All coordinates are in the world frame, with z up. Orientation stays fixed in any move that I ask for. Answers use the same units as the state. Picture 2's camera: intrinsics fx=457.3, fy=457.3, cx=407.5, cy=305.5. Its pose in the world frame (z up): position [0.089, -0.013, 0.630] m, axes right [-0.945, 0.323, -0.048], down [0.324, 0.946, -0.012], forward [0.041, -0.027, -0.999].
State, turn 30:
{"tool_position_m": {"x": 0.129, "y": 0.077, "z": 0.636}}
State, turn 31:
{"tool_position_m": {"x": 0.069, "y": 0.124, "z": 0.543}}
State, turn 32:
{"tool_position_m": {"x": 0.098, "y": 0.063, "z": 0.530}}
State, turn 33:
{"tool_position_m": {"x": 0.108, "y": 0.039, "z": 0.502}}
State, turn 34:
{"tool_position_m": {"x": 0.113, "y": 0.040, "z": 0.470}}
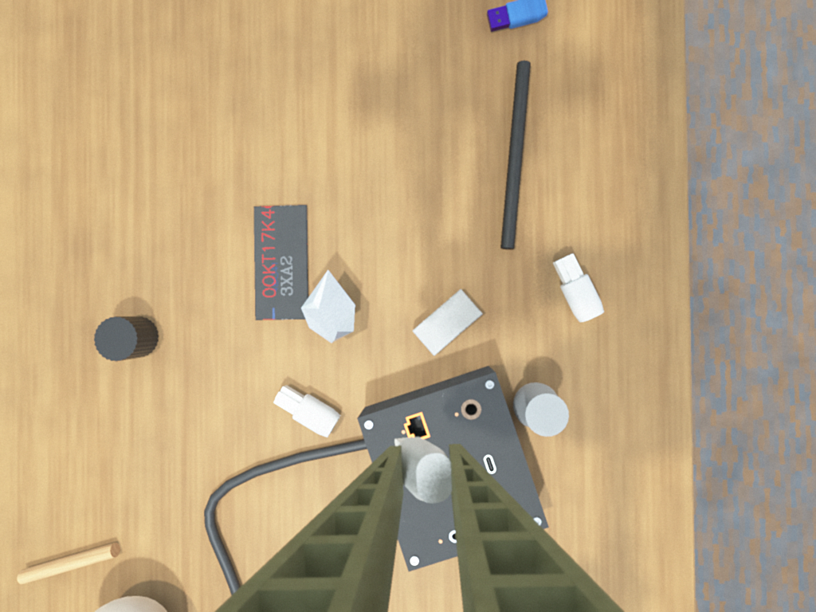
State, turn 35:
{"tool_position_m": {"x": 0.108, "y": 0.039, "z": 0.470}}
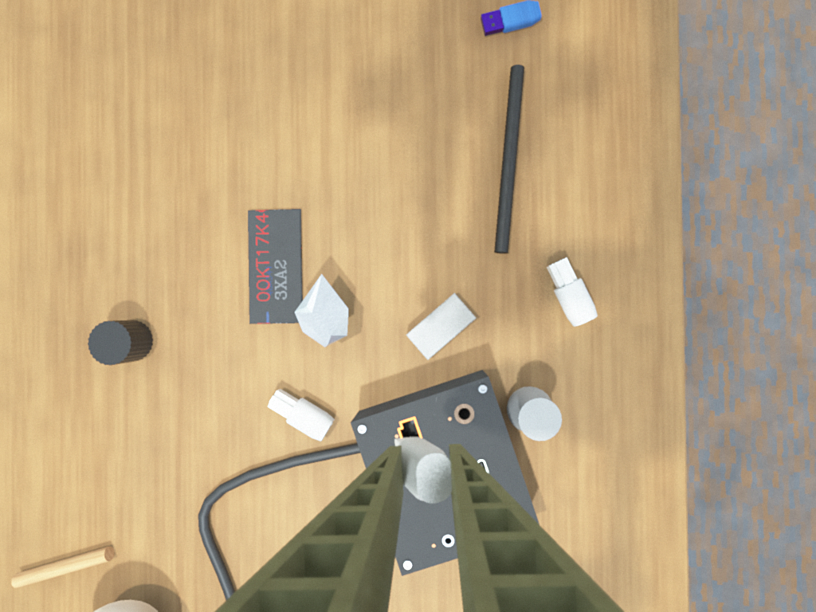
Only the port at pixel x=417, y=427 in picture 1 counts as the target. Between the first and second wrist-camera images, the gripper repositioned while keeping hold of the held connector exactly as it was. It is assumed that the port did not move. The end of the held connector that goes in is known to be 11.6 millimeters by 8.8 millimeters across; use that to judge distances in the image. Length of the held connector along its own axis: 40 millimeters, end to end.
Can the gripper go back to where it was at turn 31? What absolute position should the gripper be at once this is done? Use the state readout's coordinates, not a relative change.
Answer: {"x": 0.069, "y": 0.124, "z": 0.543}
